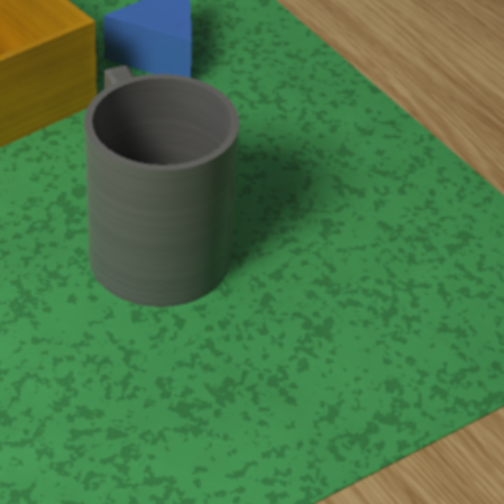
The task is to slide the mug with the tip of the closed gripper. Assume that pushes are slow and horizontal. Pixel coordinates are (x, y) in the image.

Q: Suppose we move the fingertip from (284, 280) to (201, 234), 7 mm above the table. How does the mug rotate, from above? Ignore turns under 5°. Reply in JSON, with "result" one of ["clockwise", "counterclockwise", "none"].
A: {"result": "counterclockwise"}
